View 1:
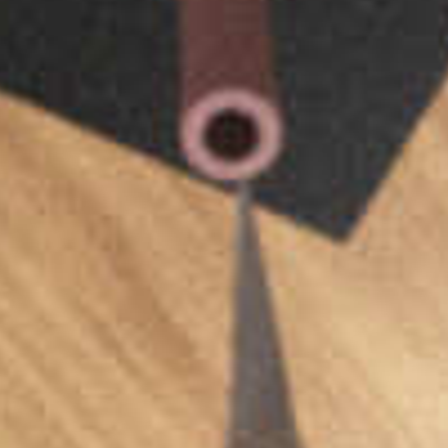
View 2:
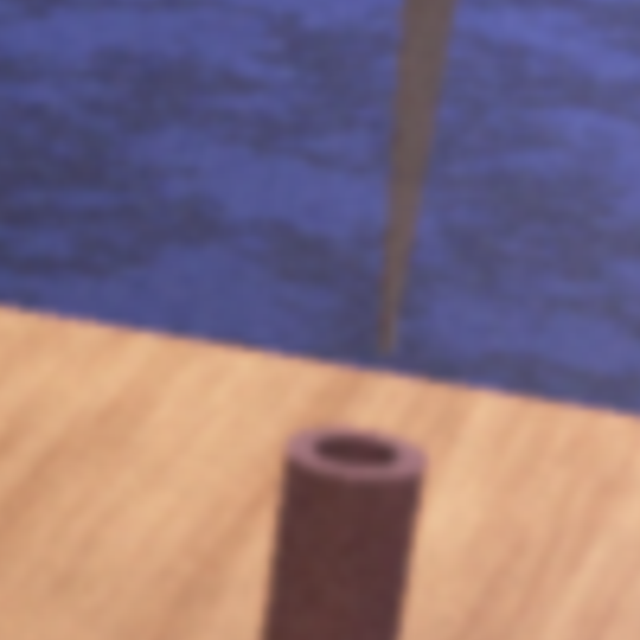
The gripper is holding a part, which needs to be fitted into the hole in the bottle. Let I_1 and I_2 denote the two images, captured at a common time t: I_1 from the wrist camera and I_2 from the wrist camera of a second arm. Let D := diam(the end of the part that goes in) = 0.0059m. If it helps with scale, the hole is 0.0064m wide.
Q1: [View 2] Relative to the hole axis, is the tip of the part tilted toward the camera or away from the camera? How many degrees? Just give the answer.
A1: Away, 1°
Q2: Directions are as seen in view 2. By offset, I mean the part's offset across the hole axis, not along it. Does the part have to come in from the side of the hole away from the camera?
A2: Yes
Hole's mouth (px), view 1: [231, 136]
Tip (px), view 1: [243, 187]
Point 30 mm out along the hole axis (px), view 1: [239, 275]
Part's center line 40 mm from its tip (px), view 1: [259, 392]
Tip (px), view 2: [384, 353]
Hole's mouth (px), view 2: [356, 451]
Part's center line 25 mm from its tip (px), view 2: [427, 19]
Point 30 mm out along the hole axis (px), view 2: [413, 53]
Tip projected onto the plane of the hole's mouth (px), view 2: [372, 440]
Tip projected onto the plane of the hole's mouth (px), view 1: [241, 158]
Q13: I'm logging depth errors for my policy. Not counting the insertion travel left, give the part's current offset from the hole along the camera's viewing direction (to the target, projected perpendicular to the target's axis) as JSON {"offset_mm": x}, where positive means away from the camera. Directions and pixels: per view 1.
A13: {"offset_mm": 2.7}
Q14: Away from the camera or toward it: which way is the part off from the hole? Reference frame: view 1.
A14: away
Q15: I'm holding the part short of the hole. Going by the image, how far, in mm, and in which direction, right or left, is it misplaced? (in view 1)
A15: 1.0 mm, right
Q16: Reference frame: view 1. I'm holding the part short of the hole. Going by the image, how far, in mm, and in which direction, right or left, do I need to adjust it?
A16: 1.0 mm, left
